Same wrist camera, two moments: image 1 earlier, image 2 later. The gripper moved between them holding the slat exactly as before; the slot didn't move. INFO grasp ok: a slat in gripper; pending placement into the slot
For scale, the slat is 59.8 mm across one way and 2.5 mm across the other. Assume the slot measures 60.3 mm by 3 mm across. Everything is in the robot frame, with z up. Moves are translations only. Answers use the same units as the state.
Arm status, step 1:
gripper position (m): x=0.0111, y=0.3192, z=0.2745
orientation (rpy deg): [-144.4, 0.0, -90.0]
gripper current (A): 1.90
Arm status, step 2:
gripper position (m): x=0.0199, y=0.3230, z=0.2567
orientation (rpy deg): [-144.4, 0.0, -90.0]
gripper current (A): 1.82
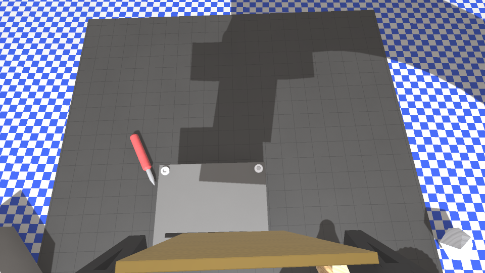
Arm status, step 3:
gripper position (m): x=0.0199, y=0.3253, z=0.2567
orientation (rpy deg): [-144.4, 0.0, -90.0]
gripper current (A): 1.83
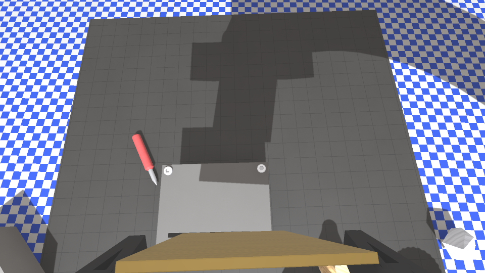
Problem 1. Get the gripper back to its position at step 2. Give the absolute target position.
x=0.0199, y=0.3230, z=0.2567
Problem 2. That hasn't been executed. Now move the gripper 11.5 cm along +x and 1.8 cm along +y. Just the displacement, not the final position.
x=0.1150, y=0.0180, z=0.0000
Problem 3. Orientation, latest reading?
[-144.4, 0.0, -90.0]
